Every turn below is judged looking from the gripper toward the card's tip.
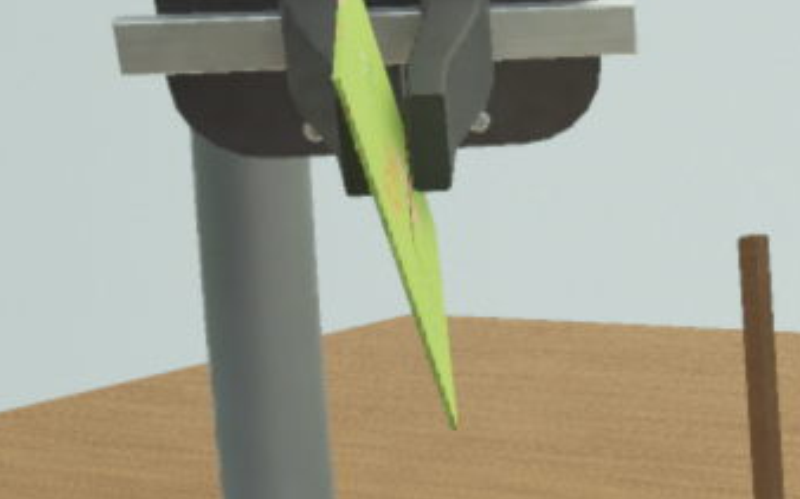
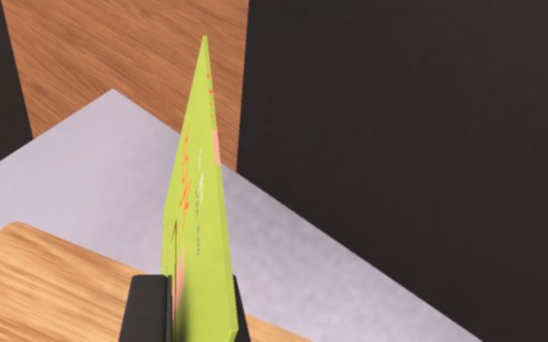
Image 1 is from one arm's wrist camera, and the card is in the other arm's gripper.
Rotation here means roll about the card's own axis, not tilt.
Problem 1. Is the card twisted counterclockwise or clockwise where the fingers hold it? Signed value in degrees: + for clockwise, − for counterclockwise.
11

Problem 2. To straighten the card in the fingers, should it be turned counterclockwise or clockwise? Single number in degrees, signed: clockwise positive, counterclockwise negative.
-11
